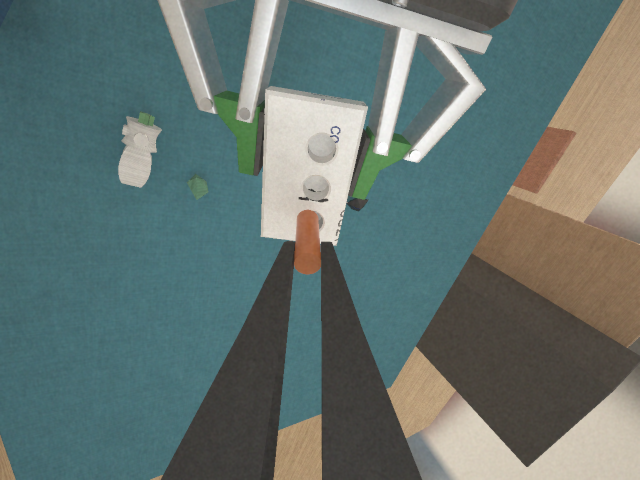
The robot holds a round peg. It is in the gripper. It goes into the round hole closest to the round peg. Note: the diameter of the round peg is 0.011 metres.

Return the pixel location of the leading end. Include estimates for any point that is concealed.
(307, 219)
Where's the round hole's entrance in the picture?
(310, 222)
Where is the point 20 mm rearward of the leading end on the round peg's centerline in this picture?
(307, 241)
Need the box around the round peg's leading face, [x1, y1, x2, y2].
[296, 209, 318, 228]
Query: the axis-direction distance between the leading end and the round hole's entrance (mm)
0.4
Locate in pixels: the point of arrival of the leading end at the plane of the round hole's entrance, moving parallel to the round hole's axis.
(307, 218)
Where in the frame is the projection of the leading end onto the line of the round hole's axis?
(310, 223)
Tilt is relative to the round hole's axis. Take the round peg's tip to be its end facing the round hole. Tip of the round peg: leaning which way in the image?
Left
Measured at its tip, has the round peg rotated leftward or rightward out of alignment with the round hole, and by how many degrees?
Leftward, 2°
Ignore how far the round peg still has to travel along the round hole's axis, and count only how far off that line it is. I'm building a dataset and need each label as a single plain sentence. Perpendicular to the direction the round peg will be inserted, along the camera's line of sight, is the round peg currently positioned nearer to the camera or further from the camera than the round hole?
It is positioned nearer to the camera.
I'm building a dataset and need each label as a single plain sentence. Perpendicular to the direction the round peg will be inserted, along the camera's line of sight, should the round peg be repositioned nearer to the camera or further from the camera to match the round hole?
It should be repositioned further from the camera.
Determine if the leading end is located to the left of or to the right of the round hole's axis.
Left
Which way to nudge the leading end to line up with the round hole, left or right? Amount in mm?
1.8 mm right
